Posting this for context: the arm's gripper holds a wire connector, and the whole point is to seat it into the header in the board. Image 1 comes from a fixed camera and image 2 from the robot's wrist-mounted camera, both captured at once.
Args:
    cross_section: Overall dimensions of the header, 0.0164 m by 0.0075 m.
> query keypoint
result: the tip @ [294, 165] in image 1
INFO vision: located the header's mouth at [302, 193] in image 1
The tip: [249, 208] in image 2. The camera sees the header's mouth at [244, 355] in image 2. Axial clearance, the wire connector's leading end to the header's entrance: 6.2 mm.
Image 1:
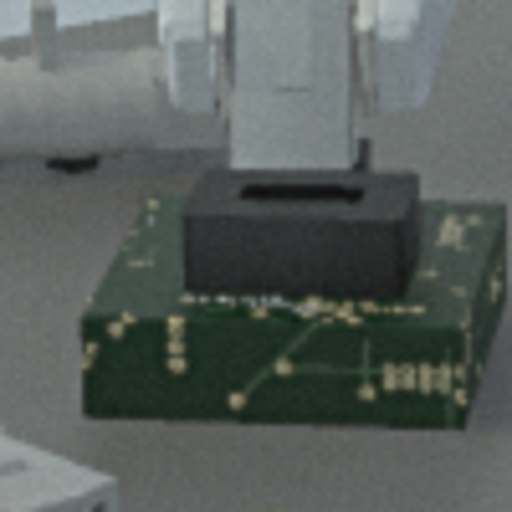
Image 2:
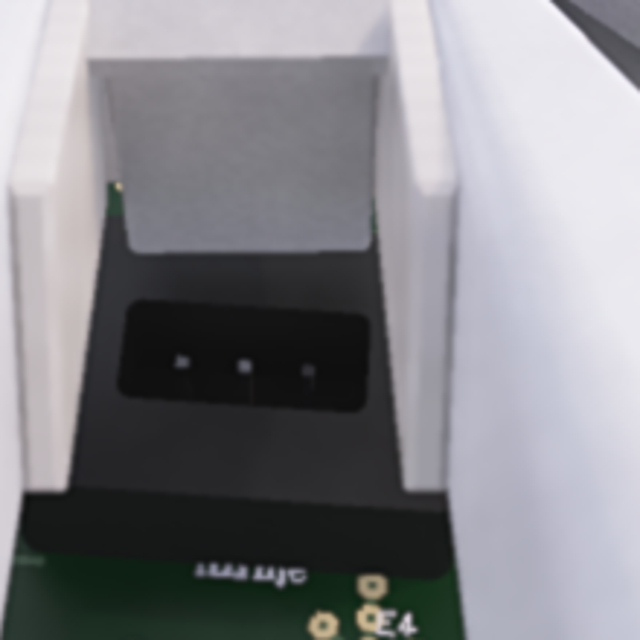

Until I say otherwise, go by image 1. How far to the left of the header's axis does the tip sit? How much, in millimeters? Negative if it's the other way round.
+0.9
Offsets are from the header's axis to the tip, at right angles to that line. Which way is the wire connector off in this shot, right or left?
It's off to the left.
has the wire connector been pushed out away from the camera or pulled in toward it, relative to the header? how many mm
pulled in toward the camera, 7.4 mm
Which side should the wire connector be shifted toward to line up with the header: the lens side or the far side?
the far side
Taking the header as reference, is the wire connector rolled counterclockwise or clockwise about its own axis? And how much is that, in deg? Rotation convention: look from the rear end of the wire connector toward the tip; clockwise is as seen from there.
counterclockwise, 5 degrees
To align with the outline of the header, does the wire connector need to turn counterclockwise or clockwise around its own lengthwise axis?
clockwise
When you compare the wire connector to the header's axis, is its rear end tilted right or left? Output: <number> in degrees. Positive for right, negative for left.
+1
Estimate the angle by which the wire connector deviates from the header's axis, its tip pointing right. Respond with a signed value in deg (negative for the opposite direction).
-1
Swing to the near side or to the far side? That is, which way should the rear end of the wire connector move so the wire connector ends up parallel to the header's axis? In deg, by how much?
near side, 4 degrees
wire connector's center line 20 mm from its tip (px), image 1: [293, 13]
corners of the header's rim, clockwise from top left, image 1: [245, 183], [367, 186], [359, 203], [236, 200]
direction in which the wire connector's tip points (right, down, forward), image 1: [0.01, 1.00, 0.09]
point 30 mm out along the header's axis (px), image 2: [237, 88]
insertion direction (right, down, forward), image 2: [0.01, 0.58, 0.81]
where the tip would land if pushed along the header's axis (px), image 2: [250, 257]
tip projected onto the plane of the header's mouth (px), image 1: [295, 211]
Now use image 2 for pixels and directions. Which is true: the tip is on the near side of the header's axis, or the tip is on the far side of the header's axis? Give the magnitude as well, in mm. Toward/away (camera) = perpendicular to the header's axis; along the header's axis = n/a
far side, 7.5 mm
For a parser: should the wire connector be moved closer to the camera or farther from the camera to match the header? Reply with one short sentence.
It should be moved closer to the camera.
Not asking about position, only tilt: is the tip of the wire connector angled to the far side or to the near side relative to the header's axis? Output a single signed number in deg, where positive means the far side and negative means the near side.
+4
